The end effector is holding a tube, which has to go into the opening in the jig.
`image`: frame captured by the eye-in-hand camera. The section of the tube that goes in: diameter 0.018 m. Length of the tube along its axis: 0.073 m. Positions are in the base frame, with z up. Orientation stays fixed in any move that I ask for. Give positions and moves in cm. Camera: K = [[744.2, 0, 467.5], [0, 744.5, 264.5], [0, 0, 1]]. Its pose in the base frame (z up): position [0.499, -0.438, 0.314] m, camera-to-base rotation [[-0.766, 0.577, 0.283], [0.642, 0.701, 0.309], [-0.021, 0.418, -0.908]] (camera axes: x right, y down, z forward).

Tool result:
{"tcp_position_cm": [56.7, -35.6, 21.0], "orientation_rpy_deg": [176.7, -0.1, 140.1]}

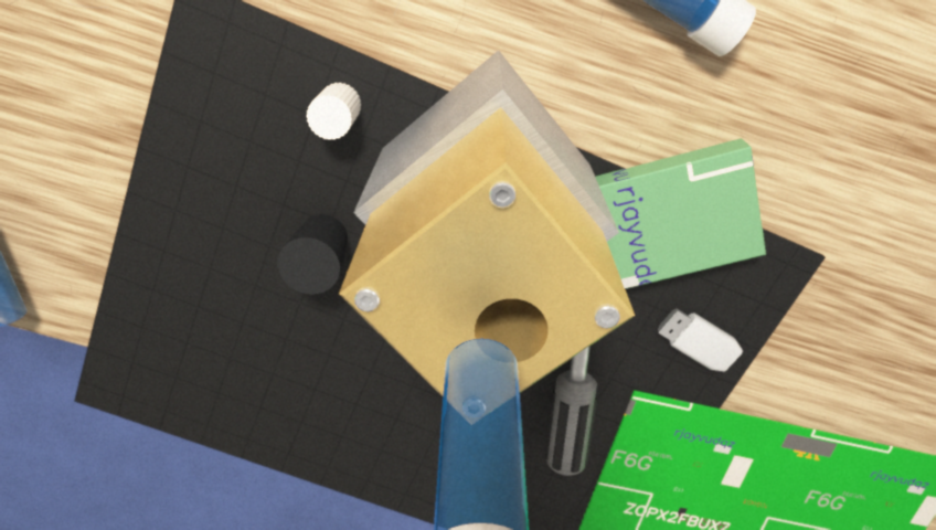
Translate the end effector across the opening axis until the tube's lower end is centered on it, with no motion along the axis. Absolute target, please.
[56.1, -35.1, 21.0]
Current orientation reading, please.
[176.7, -0.1, 140.1]
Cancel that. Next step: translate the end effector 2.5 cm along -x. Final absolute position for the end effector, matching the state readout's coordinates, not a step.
[54.2, -35.6, 21.0]
